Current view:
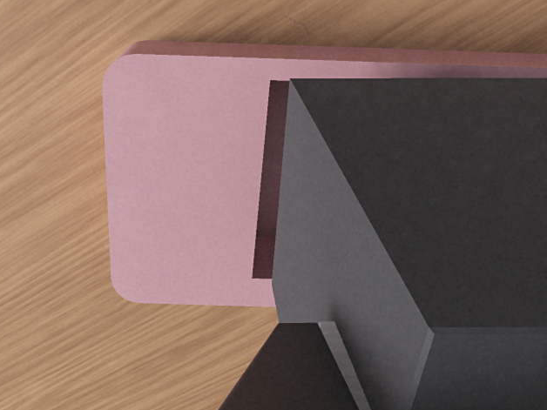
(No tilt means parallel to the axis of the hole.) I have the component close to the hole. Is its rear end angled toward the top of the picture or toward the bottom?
Bottom
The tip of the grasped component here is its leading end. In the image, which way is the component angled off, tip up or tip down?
Tip up
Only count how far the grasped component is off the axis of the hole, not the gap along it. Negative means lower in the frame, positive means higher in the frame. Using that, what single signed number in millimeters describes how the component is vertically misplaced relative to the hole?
+5.0 mm
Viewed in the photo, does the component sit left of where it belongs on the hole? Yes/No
No
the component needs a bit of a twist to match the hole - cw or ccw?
cw
